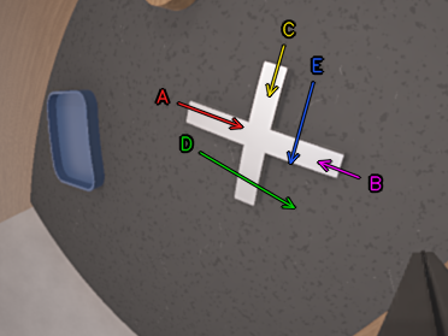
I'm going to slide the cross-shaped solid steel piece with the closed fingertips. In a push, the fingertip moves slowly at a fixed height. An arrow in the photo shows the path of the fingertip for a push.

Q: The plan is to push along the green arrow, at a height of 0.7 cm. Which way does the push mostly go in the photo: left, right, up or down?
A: right

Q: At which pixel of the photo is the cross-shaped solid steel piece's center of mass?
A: (259, 136)

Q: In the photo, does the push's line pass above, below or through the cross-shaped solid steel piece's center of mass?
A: Below it

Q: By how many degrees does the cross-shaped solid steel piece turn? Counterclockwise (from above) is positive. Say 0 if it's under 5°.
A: 40
